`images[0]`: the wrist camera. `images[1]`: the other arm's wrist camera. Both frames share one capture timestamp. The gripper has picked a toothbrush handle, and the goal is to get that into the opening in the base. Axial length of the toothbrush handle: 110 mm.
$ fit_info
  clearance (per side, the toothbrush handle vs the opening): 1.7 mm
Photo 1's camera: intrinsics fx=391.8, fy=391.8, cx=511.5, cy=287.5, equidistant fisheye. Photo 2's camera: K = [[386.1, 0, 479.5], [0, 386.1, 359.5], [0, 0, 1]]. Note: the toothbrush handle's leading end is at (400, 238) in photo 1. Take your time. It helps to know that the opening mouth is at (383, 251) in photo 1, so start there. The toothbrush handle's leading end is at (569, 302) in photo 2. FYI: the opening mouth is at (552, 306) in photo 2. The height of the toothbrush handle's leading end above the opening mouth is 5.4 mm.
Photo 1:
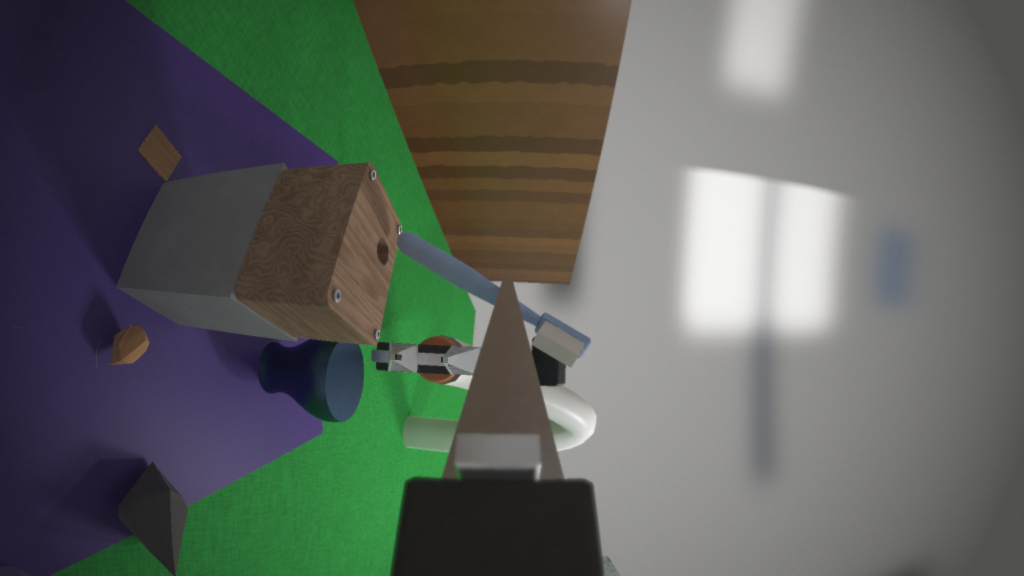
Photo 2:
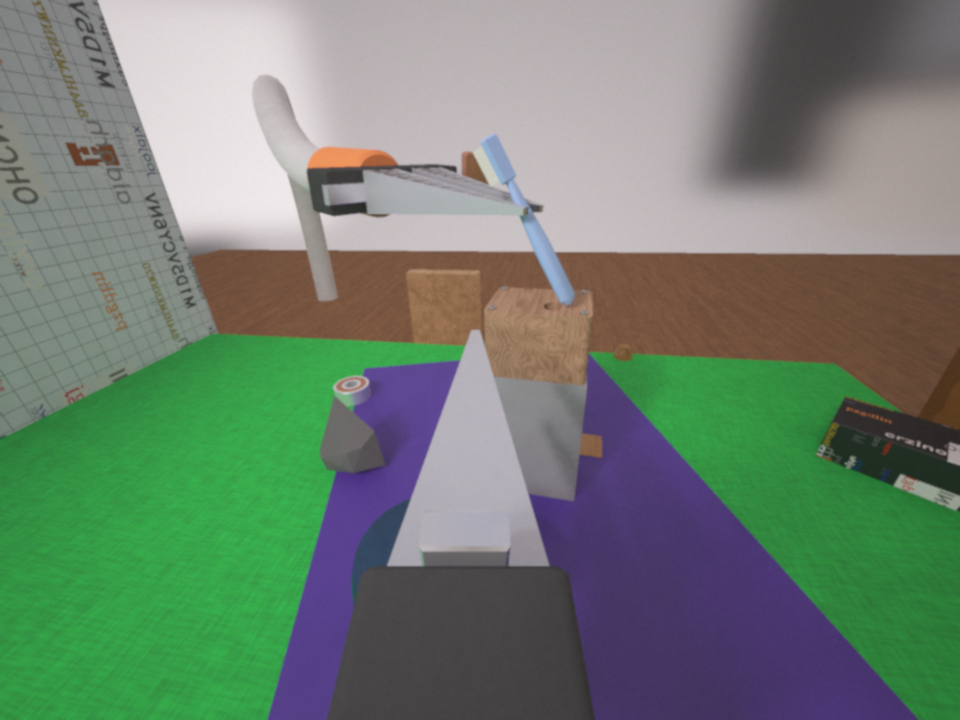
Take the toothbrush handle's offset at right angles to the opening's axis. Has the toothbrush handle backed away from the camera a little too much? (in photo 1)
Yes
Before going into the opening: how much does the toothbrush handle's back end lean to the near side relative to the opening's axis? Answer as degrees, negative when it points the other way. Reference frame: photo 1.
11
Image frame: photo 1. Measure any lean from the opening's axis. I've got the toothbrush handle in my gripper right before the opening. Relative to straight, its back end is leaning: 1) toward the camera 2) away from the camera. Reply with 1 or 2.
1
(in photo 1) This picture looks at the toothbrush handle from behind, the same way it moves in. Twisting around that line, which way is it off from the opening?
Clockwise.
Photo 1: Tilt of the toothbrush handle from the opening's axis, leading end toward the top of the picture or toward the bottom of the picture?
Up
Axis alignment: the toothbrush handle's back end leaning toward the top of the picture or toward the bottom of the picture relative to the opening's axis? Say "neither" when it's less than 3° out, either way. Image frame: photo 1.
Down
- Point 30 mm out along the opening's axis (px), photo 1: (439, 253)
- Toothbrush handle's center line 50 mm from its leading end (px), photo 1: (478, 285)
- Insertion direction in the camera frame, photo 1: [-1.00, -0.04, 0.06]
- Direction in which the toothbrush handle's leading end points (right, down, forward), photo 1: [-0.85, -0.50, 0.19]
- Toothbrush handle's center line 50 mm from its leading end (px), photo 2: (535, 233)
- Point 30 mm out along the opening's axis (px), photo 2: (555, 262)
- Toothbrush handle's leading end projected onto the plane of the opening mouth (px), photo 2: (568, 309)
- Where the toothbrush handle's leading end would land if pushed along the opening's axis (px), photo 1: (390, 238)
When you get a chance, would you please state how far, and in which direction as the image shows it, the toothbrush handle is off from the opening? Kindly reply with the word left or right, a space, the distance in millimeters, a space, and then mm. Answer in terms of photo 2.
right 11.0 mm
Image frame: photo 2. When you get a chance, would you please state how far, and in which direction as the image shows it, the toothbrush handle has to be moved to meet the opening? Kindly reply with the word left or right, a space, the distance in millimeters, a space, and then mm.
left 11.0 mm
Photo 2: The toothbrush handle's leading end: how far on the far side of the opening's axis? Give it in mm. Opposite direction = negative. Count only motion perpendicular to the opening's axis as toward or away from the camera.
-5.8
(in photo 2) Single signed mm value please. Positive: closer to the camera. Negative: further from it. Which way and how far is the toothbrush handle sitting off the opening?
5.8
